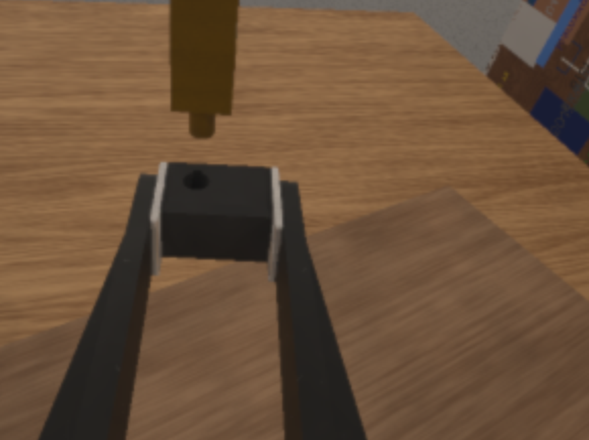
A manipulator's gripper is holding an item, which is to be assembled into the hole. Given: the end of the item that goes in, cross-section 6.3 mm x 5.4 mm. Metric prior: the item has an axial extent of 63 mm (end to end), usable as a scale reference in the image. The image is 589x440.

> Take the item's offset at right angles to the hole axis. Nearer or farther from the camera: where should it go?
farther
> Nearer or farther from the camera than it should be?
nearer
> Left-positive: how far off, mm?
-1.0 mm
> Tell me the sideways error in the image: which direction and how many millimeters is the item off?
Right, 1.0 mm
